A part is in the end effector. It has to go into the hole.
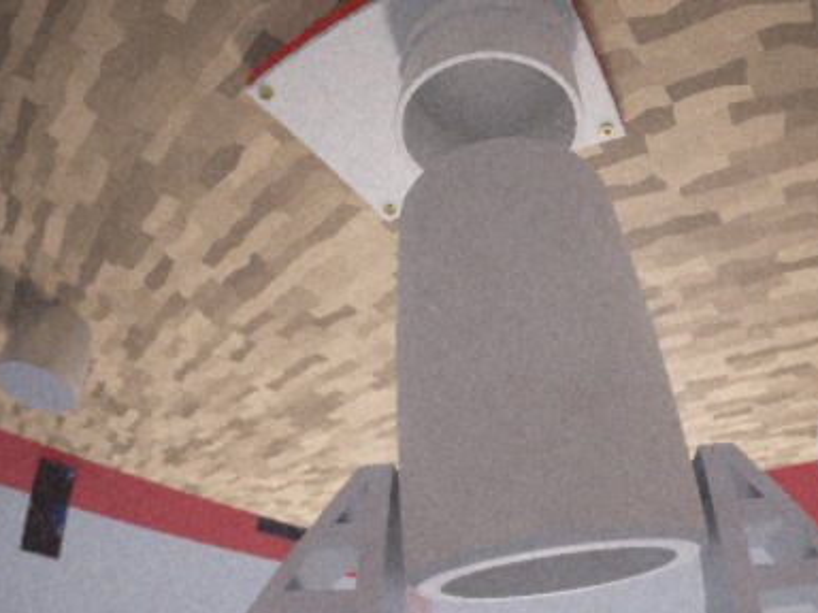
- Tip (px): (505, 223)
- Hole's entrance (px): (488, 129)
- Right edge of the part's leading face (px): (609, 220)
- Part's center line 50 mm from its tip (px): (544, 474)
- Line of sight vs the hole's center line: 35°
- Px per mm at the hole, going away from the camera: 3.1
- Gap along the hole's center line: 41.2 mm
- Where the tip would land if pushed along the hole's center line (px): (503, 108)
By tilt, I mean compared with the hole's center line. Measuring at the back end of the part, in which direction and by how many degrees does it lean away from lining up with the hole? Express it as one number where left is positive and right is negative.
-4°
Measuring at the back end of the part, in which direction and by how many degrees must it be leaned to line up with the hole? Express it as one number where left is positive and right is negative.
+4°
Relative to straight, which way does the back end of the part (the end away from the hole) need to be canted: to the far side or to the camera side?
Far side
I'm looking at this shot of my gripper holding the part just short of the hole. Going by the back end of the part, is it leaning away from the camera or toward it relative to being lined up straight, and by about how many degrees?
Toward the camera, 4°
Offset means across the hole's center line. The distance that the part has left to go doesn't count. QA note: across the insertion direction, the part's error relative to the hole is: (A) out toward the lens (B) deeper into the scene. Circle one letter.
A
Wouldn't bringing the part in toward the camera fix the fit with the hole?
No
